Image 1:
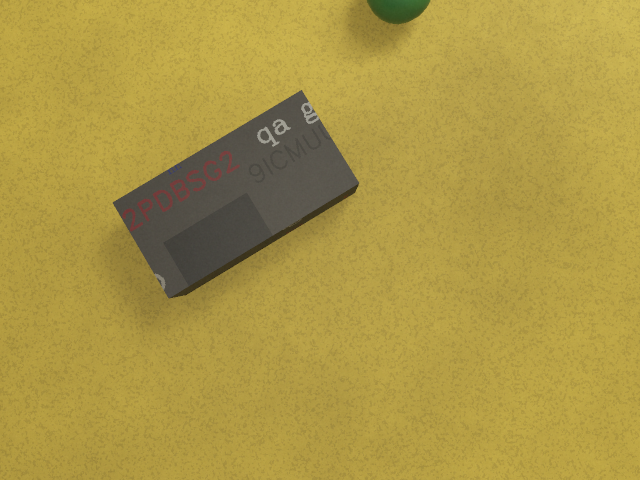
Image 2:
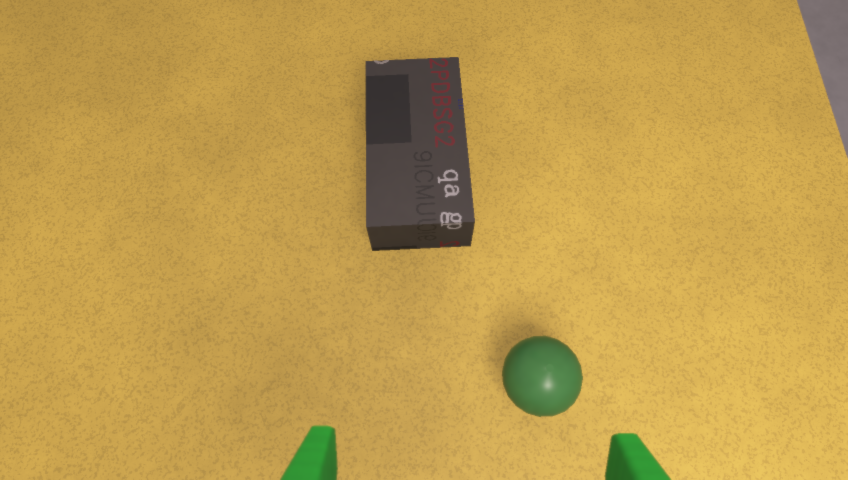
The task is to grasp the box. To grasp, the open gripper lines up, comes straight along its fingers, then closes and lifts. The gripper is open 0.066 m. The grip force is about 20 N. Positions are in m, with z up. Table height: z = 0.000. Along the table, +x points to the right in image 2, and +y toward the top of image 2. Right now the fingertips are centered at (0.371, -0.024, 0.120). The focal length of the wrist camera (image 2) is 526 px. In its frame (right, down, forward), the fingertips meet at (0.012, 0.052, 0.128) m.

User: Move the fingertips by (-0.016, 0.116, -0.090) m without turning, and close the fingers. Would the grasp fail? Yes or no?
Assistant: No
